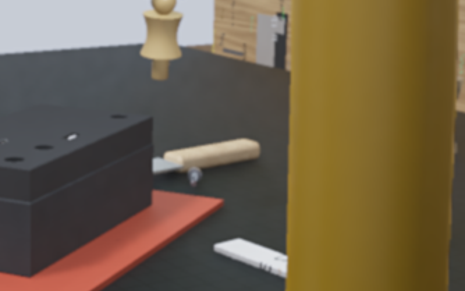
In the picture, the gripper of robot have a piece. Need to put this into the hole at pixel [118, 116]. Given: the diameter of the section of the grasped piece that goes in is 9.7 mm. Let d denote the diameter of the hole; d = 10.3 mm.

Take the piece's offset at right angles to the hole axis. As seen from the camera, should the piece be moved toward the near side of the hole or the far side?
far
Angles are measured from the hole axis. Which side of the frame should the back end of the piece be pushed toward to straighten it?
Left
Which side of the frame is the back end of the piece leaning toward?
Right
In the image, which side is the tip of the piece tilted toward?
Left
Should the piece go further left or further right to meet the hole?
left
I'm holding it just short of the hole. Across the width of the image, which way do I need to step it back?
To the left.
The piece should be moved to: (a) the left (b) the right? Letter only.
a
